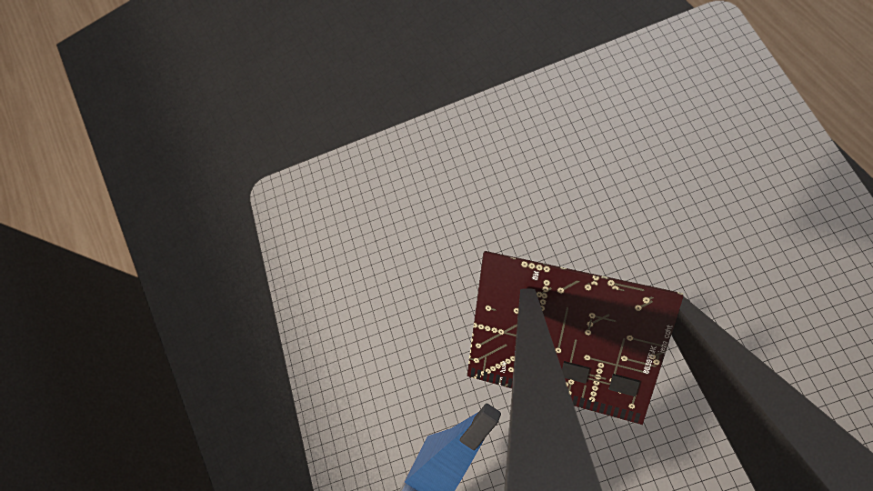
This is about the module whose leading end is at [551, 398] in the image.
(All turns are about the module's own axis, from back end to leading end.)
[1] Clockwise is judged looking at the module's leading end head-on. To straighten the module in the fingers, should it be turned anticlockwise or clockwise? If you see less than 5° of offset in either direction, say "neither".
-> Clockwise

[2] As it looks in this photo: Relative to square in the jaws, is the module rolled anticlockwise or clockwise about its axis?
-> Clockwise

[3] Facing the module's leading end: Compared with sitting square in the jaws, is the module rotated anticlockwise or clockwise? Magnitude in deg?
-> 17° anticlockwise

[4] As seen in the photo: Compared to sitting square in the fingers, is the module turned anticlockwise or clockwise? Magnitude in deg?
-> 17° clockwise
